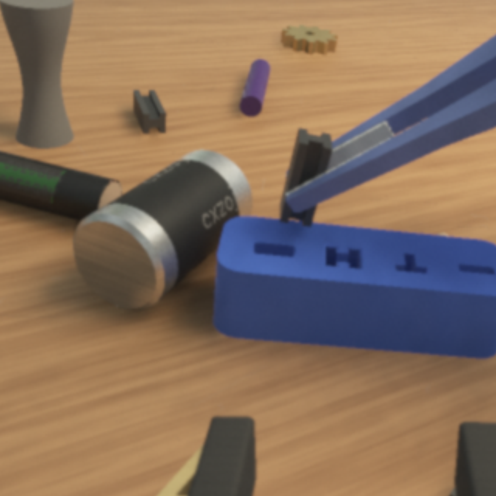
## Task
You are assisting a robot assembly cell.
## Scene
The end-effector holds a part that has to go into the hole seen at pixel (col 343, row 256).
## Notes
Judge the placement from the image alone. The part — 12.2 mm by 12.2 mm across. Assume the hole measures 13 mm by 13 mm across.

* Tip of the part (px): [295, 215]
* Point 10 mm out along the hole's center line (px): [346, 233]
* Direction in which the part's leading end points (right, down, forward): [-0.26, 0.85, 0.47]
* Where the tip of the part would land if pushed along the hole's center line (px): [293, 227]
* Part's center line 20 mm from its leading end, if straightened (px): [300, 169]
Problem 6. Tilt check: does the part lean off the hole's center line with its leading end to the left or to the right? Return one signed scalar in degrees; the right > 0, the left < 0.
-7
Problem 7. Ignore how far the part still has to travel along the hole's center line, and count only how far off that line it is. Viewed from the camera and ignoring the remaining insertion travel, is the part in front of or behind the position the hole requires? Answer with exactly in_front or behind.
behind
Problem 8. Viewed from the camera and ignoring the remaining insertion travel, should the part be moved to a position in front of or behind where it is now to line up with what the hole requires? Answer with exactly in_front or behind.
in_front
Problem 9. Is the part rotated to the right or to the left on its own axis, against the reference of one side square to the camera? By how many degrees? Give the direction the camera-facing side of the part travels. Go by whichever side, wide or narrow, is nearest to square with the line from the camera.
9° right
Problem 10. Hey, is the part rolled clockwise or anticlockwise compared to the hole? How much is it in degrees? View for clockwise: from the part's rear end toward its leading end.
3° anticlockwise
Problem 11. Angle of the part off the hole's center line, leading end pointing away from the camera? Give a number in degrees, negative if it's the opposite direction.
1
